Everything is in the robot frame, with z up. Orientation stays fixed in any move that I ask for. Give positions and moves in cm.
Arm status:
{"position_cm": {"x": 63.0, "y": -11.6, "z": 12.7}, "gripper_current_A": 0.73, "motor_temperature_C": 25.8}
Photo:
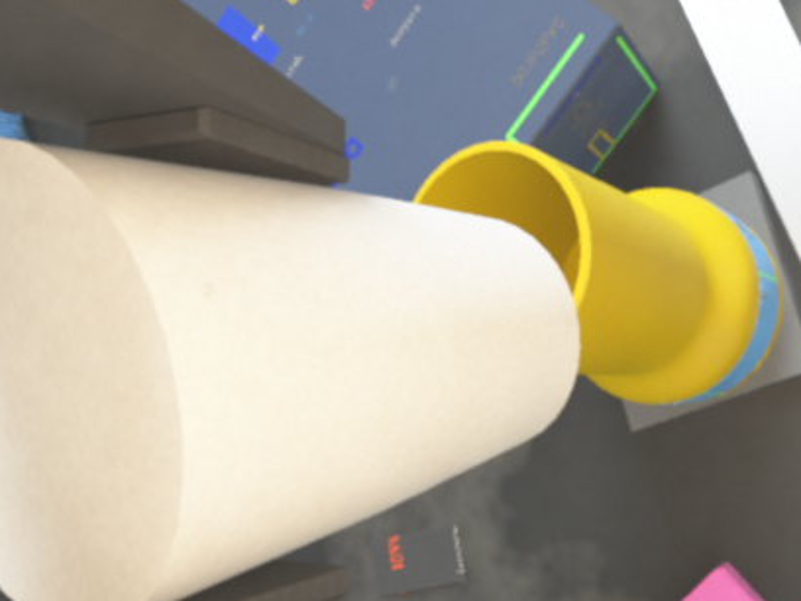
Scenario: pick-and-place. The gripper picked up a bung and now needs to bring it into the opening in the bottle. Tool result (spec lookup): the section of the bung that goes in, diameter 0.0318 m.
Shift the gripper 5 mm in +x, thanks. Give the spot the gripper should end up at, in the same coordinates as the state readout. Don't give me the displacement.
{"x": 63.5, "y": -11.6, "z": 12.7}
